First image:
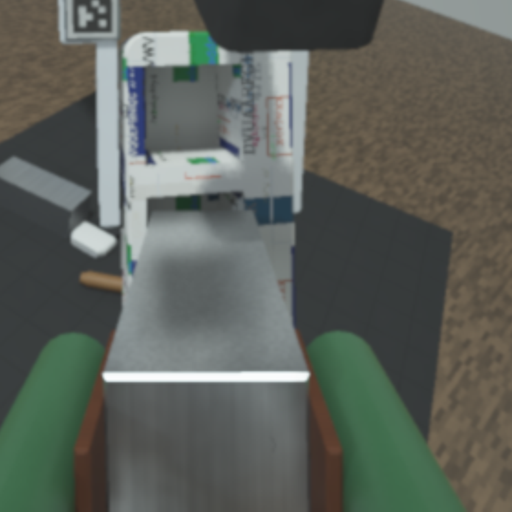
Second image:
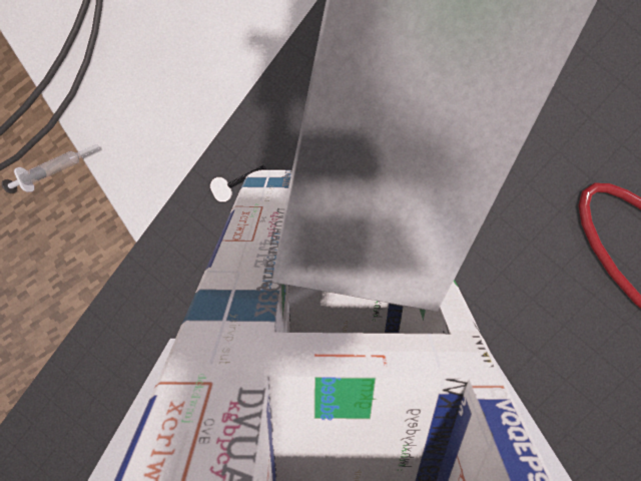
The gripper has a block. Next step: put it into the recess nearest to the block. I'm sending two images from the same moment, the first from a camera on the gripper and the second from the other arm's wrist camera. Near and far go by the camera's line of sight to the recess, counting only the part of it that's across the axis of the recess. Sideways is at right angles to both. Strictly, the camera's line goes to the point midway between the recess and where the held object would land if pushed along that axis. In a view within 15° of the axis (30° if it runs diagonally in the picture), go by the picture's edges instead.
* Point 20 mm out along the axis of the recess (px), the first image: [211, 267]
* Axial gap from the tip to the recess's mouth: 4 mm
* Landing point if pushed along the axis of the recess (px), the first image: [200, 254]
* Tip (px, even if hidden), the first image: [203, 259]

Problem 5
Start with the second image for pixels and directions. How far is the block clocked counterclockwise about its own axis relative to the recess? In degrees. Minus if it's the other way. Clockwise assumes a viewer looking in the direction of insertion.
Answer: 0
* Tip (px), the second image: [350, 252]
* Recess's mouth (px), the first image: [196, 243]
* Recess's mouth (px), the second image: [355, 279]

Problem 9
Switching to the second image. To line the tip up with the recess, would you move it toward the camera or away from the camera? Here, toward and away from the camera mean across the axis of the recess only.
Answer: Toward

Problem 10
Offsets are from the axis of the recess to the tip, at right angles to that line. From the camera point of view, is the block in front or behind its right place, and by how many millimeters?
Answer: Behind, 4 mm
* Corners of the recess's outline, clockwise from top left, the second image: [286, 239], [414, 241], [451, 334], [273, 332]
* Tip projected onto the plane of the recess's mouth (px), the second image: [349, 268]

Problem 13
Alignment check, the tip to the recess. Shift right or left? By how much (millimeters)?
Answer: Right, 2 mm

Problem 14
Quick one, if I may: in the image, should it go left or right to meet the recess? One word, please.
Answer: right
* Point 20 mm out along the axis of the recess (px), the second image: [362, 192]

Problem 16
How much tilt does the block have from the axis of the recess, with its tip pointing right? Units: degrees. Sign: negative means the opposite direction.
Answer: -12

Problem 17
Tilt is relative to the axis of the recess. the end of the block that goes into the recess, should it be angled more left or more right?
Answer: right
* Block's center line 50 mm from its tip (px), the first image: [205, 346]

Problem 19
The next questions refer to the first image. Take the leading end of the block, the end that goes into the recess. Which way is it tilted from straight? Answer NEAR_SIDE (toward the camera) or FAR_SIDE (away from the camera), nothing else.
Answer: FAR_SIDE

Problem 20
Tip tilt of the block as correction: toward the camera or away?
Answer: As correction, the tip should be tilted 6° toward the camera.
